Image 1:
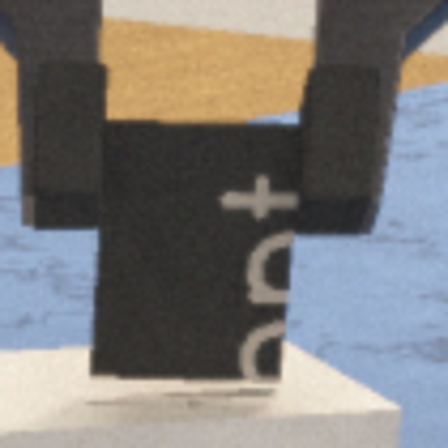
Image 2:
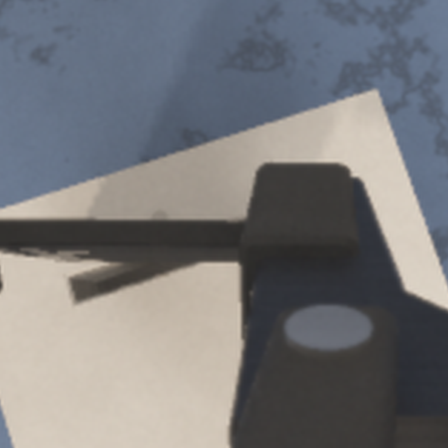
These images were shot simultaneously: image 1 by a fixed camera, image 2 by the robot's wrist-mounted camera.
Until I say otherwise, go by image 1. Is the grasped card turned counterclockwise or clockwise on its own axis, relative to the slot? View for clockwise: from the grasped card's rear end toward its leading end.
Clockwise
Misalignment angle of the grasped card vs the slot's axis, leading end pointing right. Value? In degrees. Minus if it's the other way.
0
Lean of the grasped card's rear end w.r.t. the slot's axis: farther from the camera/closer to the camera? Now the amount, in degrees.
Farther, 2°
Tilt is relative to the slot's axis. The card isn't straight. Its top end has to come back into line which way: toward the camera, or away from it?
toward
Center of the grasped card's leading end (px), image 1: (184, 379)
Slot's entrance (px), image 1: (182, 396)
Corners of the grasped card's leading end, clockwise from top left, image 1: (89, 374), (279, 380), (280, 384), (88, 378)
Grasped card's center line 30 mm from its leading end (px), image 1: (202, 138)
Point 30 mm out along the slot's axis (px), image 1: (200, 158)
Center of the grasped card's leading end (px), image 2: (169, 253)
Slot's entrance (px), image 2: (172, 255)
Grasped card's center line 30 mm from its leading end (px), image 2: (99, 233)
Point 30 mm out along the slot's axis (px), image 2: (109, 223)
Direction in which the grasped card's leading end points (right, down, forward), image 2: [-0.06, 0.06, 1.00]
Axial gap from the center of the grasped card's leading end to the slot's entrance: 2.2 mm
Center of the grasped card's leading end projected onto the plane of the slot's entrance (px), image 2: (172, 255)
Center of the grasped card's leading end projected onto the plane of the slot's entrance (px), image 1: (182, 396)
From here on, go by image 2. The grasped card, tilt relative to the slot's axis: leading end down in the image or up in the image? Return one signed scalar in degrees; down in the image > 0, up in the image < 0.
-2
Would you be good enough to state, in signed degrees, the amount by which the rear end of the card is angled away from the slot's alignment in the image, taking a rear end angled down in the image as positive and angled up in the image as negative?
+2°
